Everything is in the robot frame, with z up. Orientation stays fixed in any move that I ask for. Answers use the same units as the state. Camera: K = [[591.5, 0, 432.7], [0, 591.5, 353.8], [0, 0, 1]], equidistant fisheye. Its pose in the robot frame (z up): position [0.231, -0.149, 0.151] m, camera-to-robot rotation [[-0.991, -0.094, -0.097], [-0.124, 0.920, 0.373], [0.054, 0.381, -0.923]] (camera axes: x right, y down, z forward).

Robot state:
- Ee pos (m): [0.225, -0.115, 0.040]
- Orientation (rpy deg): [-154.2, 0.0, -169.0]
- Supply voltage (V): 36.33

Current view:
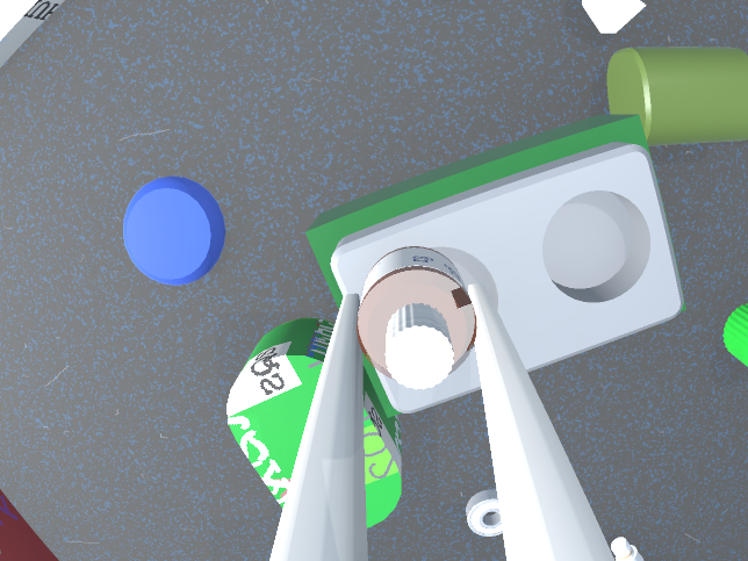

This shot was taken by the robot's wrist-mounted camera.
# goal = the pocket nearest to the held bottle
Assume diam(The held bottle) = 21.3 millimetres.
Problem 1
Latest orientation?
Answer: [-154.2, 0.0, -169.0]

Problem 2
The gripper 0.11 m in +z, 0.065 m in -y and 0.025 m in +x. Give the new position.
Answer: [0.250, -0.180, 0.150]

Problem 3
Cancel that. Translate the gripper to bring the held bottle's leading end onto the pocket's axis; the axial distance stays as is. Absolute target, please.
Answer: [0.219, -0.113, 0.040]
